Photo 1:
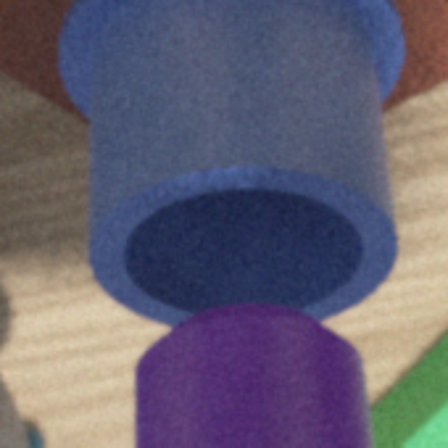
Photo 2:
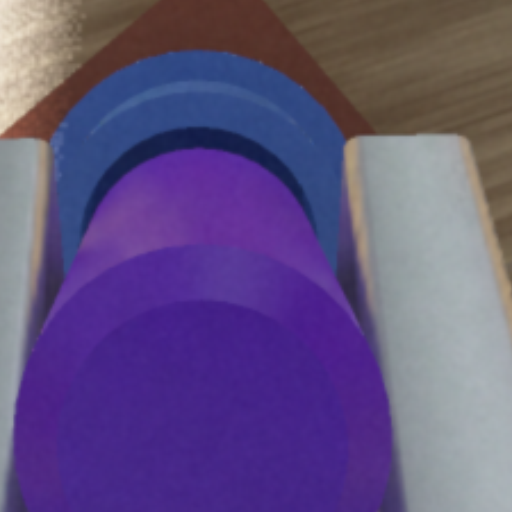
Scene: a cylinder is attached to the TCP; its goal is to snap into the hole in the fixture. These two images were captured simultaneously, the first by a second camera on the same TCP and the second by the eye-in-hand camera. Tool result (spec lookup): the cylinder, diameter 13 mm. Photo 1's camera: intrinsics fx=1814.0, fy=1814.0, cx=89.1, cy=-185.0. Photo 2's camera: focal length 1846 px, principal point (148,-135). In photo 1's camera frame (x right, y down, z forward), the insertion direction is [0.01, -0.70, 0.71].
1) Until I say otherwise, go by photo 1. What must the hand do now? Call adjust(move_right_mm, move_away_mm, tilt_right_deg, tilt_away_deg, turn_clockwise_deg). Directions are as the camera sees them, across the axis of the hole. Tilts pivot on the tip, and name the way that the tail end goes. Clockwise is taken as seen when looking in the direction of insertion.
adjust(0.1, 0.1, 0, 0, 0)
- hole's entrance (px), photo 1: (243,256)
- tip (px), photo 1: (247,348)
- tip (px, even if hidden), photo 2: (199,262)
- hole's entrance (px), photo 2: (198,246)
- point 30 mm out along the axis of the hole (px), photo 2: (199,340)
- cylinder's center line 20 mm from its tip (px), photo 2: (200,327)
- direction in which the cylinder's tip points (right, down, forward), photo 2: [0.03, 0.07, 1.00]
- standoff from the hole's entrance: 6.1 mm
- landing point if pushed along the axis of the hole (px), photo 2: (199,247)
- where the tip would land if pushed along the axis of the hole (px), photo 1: (241,255)
